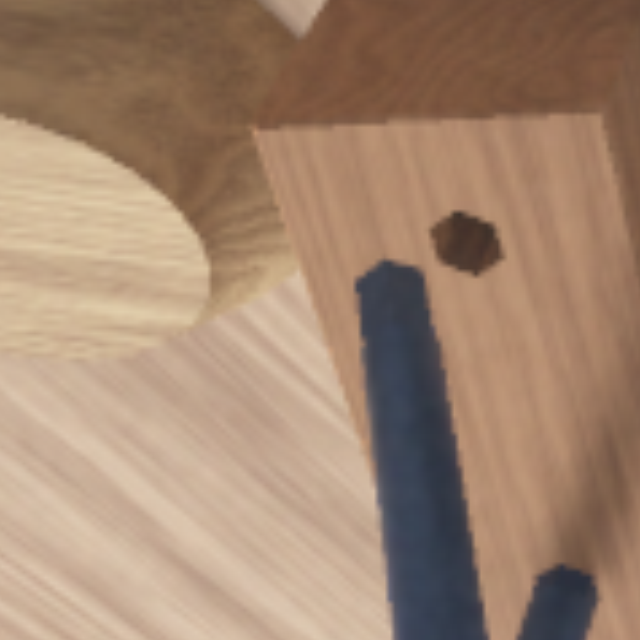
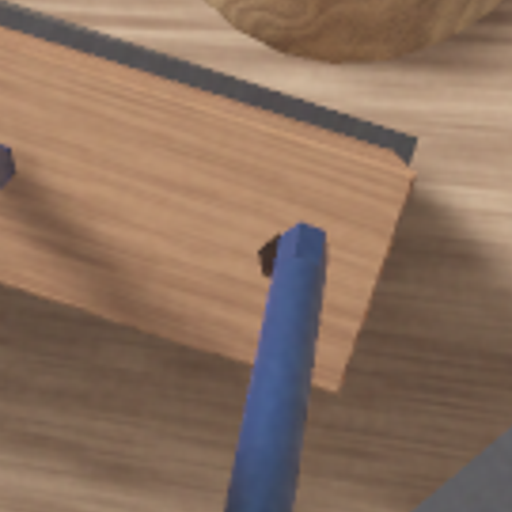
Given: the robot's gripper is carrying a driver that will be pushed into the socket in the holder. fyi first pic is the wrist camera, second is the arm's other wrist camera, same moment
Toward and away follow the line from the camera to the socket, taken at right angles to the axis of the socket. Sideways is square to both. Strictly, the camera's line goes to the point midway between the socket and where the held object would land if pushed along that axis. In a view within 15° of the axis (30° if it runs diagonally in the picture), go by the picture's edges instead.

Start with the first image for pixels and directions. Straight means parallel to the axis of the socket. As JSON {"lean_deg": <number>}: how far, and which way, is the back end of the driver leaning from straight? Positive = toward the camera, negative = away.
{"lean_deg": 10}
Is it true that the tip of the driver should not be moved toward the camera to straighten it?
No
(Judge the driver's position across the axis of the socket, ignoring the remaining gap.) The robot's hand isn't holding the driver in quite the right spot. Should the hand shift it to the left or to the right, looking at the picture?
It should shift it to the right.
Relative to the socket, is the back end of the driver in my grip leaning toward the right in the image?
Yes
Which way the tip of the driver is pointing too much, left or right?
It points too much to the left.
